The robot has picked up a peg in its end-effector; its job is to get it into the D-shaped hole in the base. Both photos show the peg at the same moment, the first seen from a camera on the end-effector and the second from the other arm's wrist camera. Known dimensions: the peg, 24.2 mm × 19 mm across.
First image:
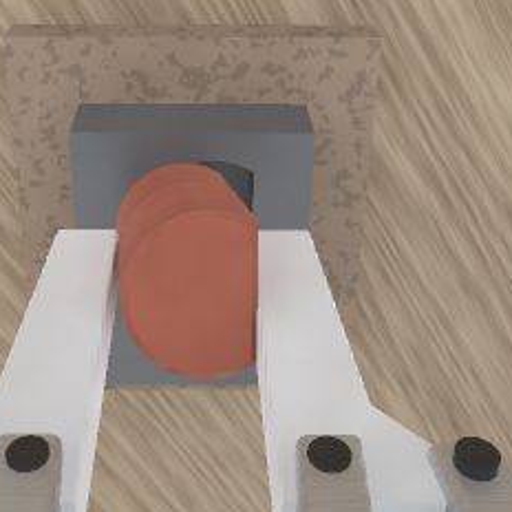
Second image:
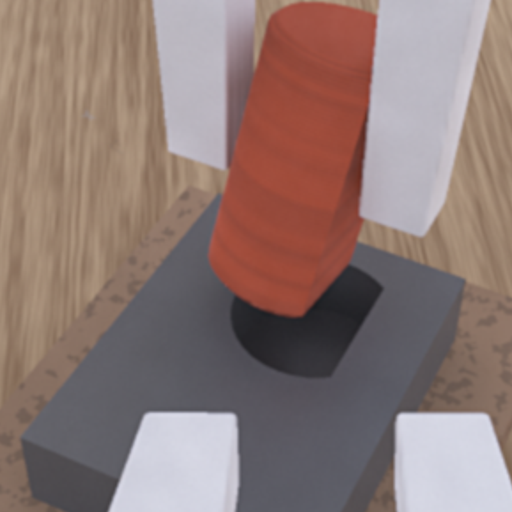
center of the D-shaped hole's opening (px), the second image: (313, 314)
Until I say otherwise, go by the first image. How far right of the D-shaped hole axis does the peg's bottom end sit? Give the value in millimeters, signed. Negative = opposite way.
-5.7
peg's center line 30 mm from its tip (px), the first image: (201, 276)
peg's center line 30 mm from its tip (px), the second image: (337, 99)
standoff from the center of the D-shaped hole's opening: 4.6 mm
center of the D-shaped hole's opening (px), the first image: (212, 221)
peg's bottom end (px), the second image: (284, 275)
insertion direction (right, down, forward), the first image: [0.00, -0.41, 0.91]
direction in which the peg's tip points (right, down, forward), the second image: [-0.26, 0.82, 0.51]
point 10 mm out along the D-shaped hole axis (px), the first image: (213, 249)
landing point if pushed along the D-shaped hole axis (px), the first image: (182, 214)
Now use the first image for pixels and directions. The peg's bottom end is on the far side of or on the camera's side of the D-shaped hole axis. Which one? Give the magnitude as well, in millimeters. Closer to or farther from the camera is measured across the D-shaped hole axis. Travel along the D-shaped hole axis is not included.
camera's side, 1.5 mm
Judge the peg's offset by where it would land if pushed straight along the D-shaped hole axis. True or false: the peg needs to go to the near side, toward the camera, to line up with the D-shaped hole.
False
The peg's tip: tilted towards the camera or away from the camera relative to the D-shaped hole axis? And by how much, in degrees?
away, 16 degrees
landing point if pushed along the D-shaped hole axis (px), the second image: (283, 296)
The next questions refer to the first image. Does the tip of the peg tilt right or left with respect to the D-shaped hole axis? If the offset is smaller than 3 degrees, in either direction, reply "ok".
left
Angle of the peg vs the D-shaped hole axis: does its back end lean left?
no
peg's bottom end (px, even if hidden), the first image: (182, 226)
